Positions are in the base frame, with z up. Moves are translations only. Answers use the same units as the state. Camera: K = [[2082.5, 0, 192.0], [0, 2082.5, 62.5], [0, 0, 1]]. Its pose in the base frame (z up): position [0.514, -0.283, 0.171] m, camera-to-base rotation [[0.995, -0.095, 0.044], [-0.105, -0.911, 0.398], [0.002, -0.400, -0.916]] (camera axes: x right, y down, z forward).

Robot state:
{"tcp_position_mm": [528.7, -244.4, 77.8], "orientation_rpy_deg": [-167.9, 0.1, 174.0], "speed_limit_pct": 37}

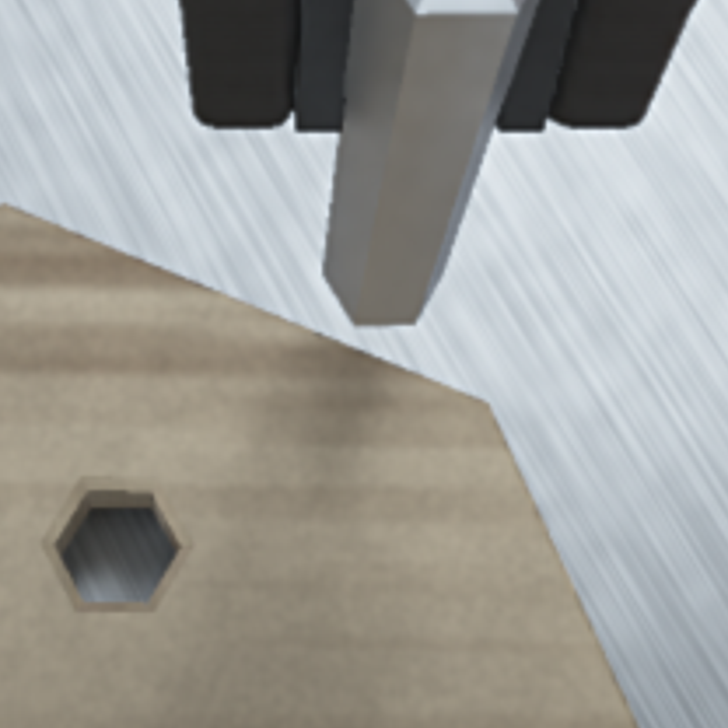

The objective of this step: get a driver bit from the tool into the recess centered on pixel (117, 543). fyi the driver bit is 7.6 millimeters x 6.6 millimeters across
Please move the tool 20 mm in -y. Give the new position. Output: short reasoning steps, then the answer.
Now at [528.7, -244.4, 77.8]
Move by [0.0, -20.0, 0.0]
x: 528.7 + 0.0 = 528.7
y: -244.4 - 20.0 = -264.4
z: 77.8 + 0.0 = 77.8
=> [528.7, -264.4, 77.8]
